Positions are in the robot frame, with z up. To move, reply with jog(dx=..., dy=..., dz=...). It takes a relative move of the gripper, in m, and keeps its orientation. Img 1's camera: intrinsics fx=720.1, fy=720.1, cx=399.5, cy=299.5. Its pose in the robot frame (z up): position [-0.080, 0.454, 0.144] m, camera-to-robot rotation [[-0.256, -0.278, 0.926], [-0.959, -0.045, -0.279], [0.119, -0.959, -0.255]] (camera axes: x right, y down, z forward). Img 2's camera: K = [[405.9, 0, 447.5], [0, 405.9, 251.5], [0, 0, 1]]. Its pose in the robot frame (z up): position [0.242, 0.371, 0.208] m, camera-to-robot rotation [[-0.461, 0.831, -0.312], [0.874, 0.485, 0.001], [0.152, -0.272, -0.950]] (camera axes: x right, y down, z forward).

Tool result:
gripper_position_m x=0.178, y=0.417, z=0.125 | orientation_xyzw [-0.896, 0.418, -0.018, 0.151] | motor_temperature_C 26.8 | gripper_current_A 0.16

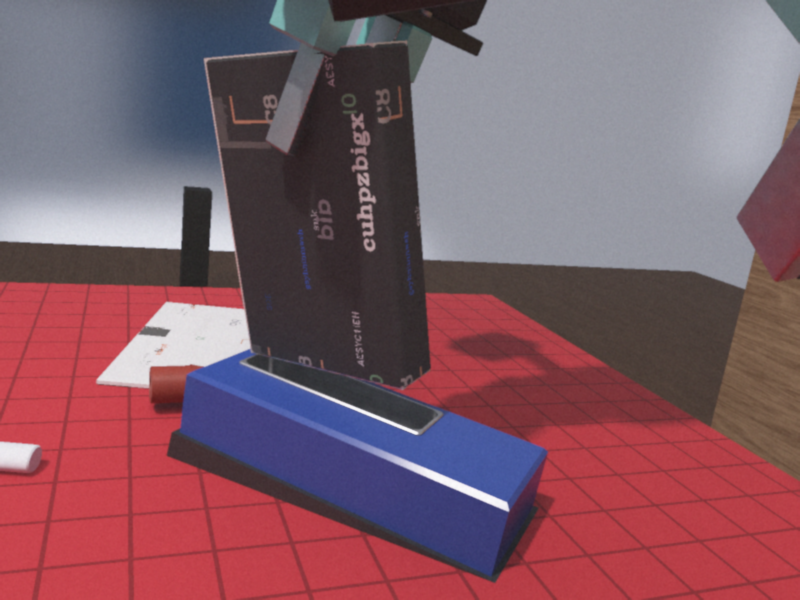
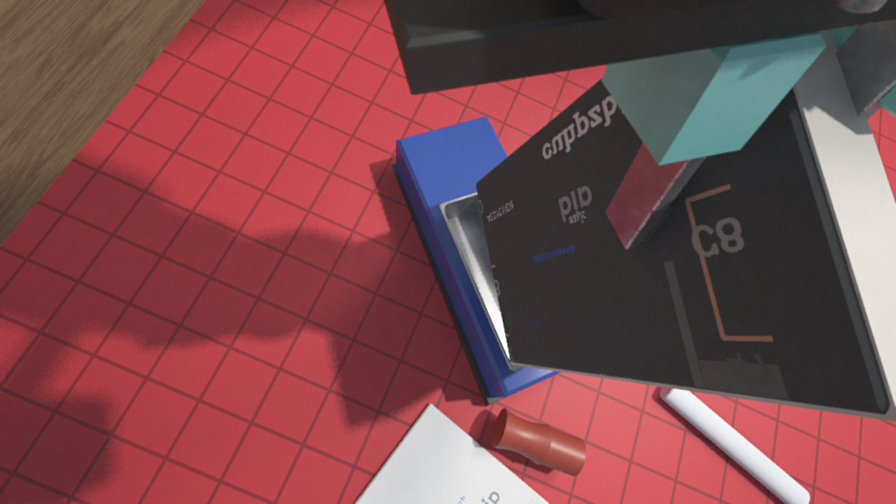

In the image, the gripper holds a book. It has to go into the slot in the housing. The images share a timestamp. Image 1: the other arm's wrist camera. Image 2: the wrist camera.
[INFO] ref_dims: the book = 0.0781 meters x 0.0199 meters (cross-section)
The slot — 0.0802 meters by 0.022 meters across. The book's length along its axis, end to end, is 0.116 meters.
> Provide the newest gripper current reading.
0.16 A

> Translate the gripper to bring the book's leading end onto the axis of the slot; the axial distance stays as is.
jog(dx=0.001, dy=-0.003, dz=0.000)
